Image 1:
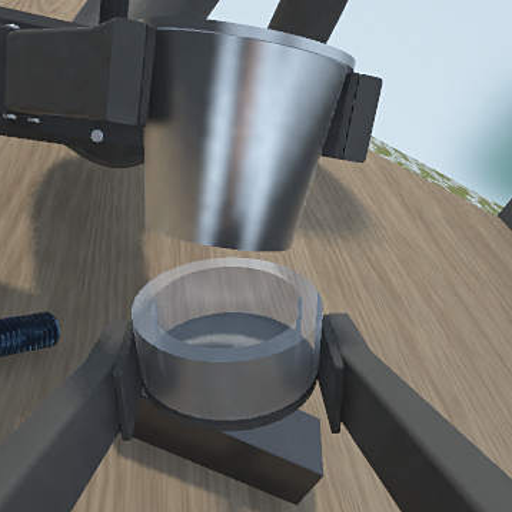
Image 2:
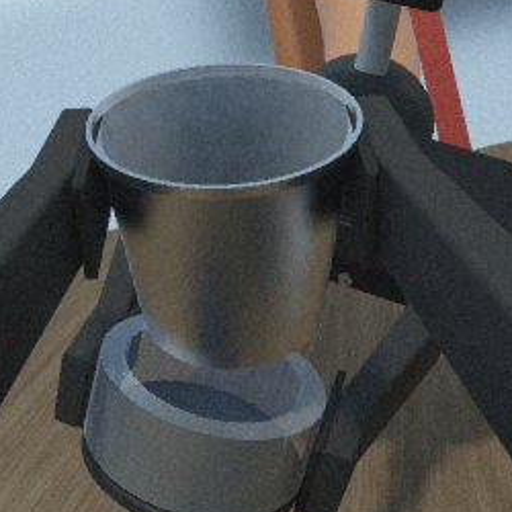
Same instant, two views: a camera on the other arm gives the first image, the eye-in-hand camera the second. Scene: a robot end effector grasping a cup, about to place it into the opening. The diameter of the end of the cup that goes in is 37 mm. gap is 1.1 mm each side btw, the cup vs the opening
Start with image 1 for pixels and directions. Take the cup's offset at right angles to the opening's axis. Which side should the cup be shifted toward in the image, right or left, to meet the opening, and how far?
Right, 1.3 mm
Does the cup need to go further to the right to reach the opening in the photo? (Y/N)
Y
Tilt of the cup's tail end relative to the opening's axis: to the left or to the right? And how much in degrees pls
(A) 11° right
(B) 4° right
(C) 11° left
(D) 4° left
A
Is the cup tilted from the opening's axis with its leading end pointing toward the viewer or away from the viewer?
toward
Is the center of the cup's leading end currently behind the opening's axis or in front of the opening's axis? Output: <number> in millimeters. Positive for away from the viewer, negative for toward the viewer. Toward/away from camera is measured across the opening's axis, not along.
4.9
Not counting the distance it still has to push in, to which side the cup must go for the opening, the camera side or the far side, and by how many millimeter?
To the camera side, 4.9 mm.
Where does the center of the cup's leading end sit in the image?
[218, 234]
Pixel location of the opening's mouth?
[227, 303]
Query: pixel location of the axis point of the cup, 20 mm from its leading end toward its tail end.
[231, 152]
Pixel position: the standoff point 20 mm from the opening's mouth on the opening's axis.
[223, 234]
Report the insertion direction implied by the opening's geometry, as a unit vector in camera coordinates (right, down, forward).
[0.03, 0.80, 0.60]
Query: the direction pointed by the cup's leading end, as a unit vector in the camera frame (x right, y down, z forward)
[-0.16, 0.93, 0.32]
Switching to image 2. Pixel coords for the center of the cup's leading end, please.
[233, 305]
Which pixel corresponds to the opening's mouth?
[214, 367]
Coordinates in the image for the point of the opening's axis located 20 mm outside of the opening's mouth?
[235, 284]
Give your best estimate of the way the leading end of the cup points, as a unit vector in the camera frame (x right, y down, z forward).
[0.04, 0.88, 0.47]
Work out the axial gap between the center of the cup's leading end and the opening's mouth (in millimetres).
17.6
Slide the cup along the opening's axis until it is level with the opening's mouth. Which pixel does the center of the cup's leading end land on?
[213, 379]
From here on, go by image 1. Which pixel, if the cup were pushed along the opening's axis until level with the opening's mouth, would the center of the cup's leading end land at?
[221, 293]
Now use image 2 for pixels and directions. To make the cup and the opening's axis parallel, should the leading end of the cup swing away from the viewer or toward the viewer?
toward
